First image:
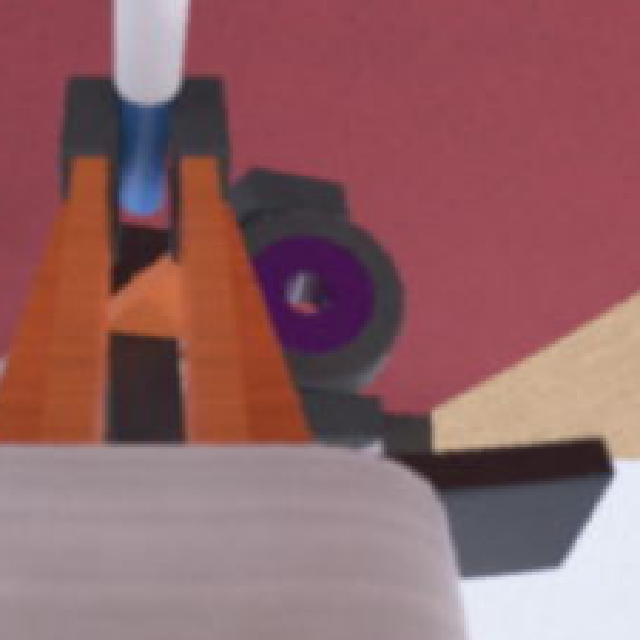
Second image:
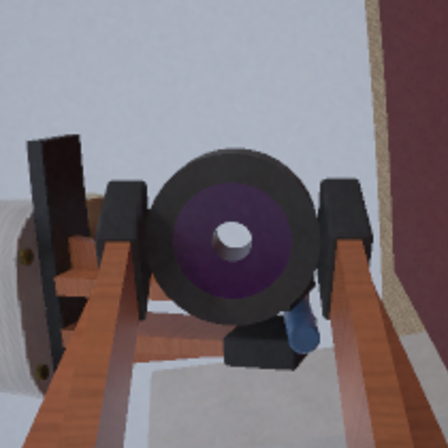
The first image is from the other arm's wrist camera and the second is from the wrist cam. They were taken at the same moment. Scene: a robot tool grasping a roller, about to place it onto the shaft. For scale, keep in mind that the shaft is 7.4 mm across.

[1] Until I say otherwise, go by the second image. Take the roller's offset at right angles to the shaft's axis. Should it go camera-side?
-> No.

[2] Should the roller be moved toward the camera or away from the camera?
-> away from the camera

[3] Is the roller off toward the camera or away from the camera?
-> toward the camera

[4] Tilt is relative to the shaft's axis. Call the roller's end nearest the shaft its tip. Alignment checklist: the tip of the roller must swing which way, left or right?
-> left

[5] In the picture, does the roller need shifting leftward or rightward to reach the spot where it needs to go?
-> It needs shifting rightward.

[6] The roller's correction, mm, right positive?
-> 10.9 mm
